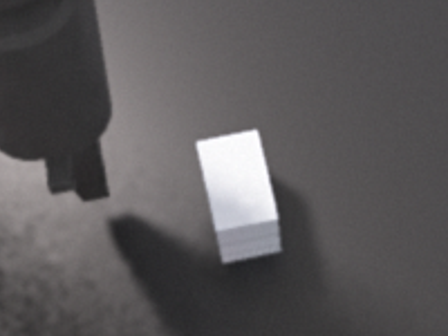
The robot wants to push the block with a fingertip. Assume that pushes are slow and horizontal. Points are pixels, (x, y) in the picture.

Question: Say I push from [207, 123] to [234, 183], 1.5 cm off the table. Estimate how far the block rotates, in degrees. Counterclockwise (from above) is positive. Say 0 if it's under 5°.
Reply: 0
